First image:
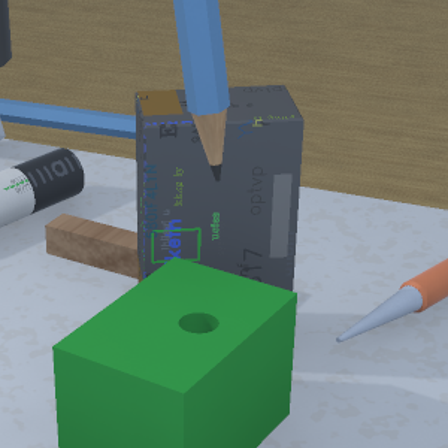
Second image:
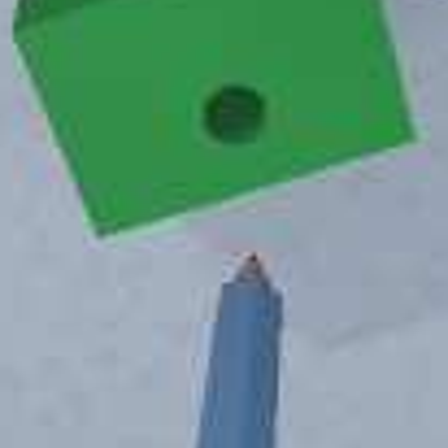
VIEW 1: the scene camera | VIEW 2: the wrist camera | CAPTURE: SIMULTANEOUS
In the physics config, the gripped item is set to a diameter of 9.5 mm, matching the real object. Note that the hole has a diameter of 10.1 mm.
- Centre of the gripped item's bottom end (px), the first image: [217, 180]
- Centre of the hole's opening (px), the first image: [198, 322]
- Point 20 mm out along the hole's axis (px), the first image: [199, 250]
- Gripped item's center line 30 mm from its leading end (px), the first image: [201, 51]
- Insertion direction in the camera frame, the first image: [0.02, 0.84, 0.55]
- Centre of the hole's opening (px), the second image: [235, 115]
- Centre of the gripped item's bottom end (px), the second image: [253, 257]
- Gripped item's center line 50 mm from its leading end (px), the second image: [237, 422]
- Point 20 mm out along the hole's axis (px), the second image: [238, 172]
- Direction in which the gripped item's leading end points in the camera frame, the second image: [0.07, -0.54, 0.84]
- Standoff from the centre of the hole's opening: 38.9 mm
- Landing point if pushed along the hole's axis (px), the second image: [245, 137]
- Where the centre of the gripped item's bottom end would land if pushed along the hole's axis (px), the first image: [214, 326]
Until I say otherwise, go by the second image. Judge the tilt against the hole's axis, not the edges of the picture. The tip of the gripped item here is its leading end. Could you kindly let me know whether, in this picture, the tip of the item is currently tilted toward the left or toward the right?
The tip is tilted toward the right.
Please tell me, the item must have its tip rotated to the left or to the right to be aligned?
To the left.
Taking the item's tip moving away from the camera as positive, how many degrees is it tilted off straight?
8°
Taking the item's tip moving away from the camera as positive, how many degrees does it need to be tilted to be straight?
-8°
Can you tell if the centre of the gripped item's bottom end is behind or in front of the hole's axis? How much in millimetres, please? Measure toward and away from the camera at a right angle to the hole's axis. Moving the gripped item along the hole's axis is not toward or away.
Behind, 3.9 mm
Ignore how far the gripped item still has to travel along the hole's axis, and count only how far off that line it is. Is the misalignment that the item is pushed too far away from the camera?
Yes
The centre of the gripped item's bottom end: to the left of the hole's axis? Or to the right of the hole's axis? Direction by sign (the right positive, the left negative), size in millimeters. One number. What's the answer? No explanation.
1.5
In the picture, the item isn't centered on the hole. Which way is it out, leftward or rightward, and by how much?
Rightward, 1.5 mm
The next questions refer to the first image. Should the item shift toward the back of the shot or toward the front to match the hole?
Toward the back
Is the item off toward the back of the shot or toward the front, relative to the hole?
Toward the front
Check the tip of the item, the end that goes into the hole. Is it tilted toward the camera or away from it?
Toward the camera
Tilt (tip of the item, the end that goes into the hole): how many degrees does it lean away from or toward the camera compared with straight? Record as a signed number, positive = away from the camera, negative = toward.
-3°
